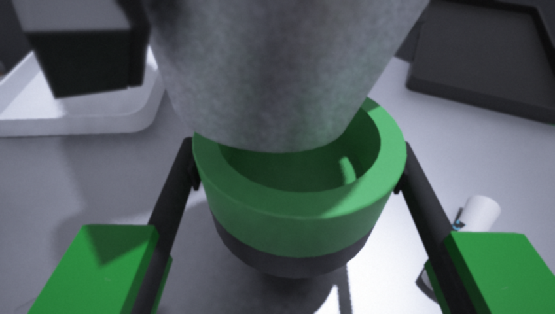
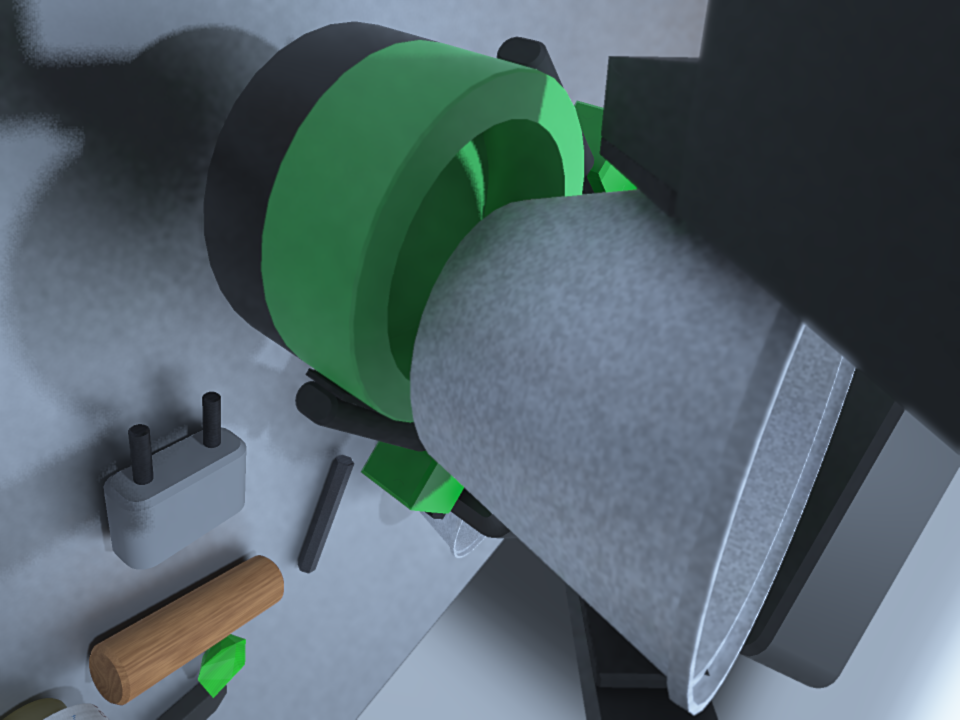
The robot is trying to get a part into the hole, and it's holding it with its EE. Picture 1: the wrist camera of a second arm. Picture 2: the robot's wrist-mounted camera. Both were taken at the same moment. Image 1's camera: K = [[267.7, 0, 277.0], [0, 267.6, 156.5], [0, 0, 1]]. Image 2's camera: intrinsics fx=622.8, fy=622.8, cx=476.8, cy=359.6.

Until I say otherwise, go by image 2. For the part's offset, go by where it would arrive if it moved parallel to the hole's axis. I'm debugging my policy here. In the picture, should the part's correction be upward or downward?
Upward
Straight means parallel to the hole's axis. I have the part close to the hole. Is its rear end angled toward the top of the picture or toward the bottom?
Top
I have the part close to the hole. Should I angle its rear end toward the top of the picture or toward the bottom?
Bottom
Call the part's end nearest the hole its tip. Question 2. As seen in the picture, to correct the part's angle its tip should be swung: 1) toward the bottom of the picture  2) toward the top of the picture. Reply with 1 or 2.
2
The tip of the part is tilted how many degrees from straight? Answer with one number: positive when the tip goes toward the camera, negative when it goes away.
-7°
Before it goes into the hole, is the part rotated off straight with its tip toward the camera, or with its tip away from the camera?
It's rotated with its tip away from the camera.
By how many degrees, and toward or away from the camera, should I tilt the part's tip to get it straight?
7 degrees, toward the camera.
